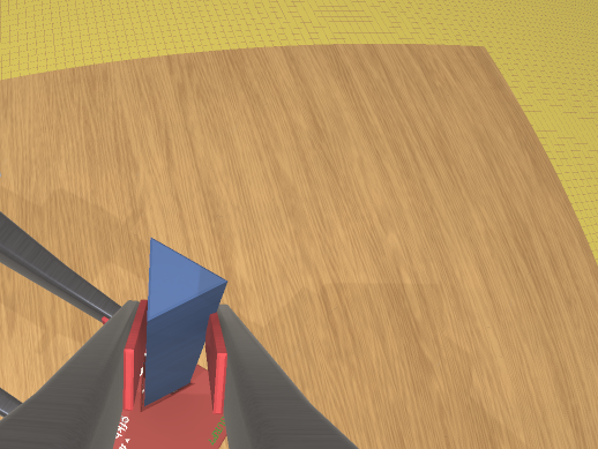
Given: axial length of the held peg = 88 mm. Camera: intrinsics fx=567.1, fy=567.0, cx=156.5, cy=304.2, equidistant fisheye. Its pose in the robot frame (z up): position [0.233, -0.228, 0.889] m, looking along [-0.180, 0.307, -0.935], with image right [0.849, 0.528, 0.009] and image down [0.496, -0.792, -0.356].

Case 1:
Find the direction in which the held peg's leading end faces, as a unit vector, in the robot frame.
[-0.02, 0.00, -1.00]
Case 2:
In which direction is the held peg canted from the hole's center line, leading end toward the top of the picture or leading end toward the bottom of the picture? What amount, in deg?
0°
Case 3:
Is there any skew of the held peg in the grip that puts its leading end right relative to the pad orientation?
no
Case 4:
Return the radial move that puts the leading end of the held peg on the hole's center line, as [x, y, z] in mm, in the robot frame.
[-0.2, 0.0, 0.0]
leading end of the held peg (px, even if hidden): (160, 382)
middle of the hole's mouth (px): (159, 382)
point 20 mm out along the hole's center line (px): (161, 367)
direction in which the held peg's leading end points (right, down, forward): [-0.03, 0.35, 0.94]
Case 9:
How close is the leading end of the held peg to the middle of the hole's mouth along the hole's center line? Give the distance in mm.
Can't tell exactly from nearly end-on: about 0 to 11 mm. A look from the side would settle it.
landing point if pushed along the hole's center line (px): (160, 382)
